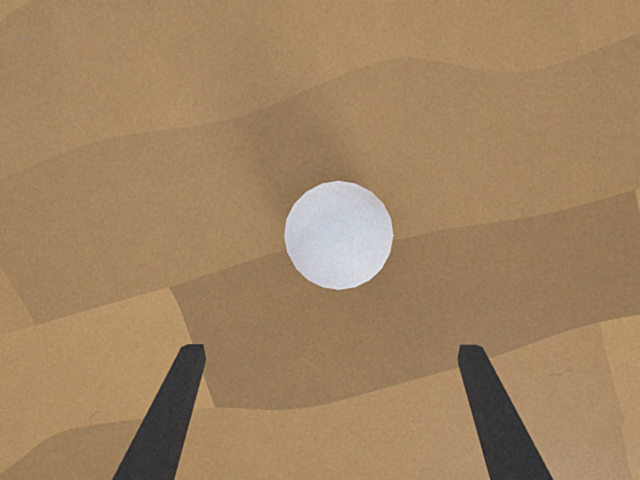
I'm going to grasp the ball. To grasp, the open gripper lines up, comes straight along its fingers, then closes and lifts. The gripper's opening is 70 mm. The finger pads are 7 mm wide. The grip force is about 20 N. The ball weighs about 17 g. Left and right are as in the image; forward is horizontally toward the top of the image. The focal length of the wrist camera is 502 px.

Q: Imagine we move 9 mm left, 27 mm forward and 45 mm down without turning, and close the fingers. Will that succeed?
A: Yes

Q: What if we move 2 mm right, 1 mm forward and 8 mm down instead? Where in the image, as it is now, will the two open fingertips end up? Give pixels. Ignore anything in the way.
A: [217, 336] and [458, 336]

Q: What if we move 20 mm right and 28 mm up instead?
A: [264, 406] and [582, 407]

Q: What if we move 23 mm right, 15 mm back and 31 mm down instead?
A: [295, 353] and [501, 353]

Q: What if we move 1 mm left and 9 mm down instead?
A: [208, 337] and [446, 337]

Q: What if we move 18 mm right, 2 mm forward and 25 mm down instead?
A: [279, 311] and [496, 311]

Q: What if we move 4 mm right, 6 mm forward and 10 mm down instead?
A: [224, 317] and [464, 317]

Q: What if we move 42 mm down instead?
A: [233, 299] and [429, 299]

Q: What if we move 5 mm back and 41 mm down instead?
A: [233, 314] and [429, 314]
